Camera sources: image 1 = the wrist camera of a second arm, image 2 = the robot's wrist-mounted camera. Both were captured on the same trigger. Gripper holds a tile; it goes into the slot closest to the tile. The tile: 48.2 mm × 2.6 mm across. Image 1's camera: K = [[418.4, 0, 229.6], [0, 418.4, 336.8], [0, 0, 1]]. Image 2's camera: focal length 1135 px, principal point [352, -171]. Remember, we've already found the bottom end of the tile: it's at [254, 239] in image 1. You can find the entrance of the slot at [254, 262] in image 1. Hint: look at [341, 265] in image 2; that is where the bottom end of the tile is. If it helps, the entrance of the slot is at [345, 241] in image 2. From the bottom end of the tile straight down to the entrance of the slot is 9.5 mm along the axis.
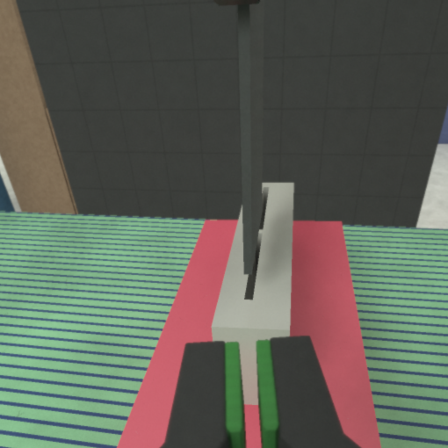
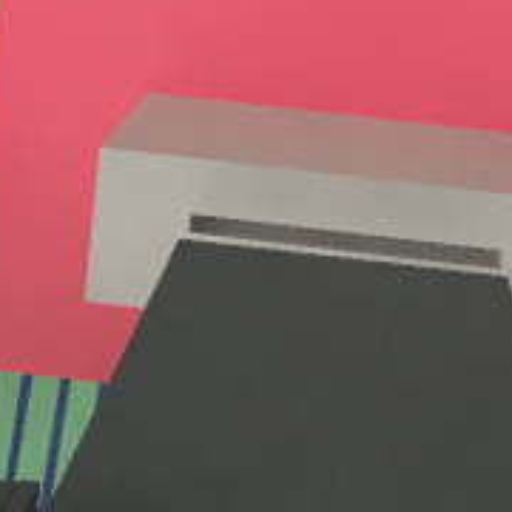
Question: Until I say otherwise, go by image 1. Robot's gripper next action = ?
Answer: It's lined up and straight, so guide it straight in.
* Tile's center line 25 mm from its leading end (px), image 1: [253, 169]
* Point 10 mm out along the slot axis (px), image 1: [254, 238]
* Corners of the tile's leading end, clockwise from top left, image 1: [255, 212], [262, 212], [251, 275], [243, 274]
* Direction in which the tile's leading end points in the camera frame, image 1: [0.04, 0.77, 0.64]
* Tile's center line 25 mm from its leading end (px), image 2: [334, 345]
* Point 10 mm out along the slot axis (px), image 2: [342, 267]
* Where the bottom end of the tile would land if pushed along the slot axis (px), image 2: [344, 241]
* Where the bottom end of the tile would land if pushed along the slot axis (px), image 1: [254, 262]
